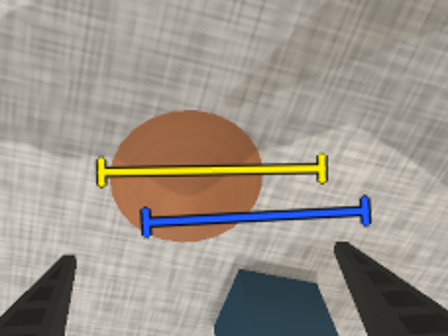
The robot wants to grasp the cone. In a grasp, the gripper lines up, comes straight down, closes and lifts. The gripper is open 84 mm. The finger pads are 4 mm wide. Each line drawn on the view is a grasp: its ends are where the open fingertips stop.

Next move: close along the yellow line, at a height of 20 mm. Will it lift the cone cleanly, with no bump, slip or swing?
No.
